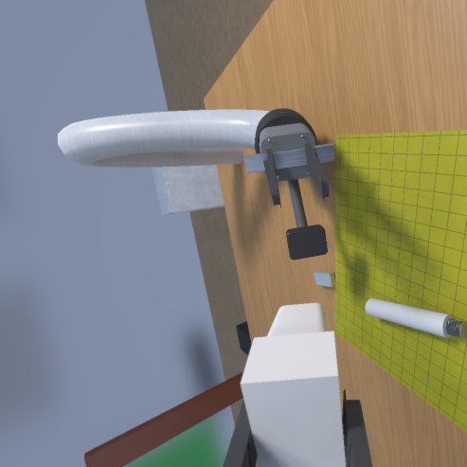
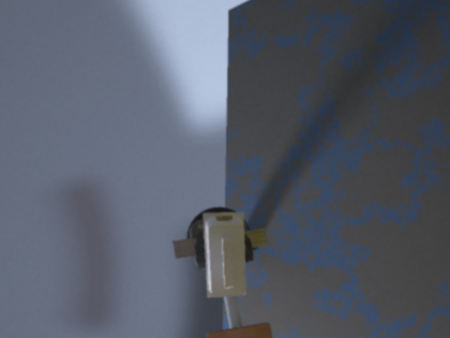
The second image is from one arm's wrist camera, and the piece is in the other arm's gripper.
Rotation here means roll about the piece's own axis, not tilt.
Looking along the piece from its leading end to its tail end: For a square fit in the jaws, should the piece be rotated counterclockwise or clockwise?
counterclockwise
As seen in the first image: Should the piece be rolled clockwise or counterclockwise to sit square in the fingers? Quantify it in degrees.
clockwise, 6 deg
